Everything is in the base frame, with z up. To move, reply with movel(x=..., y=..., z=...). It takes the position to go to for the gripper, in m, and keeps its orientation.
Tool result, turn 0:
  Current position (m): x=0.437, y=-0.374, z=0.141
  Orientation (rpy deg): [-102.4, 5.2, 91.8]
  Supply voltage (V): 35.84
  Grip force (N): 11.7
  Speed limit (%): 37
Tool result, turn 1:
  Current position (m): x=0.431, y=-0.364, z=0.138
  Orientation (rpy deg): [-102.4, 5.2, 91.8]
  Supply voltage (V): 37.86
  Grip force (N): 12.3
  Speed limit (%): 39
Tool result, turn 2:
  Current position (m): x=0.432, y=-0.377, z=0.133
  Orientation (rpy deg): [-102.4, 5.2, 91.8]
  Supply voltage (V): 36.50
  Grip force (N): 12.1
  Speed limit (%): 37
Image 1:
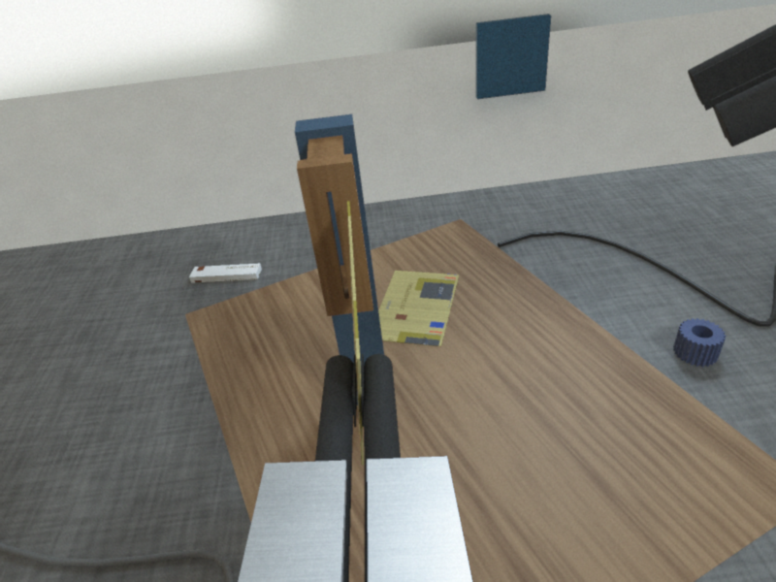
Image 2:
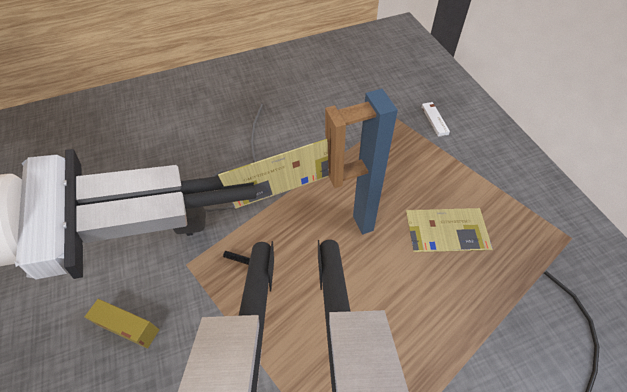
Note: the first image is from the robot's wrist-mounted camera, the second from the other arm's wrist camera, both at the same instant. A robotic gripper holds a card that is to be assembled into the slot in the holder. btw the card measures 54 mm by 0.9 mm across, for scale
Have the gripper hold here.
movel(x=0.432, y=-0.377, z=0.133)

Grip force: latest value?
12.1 N
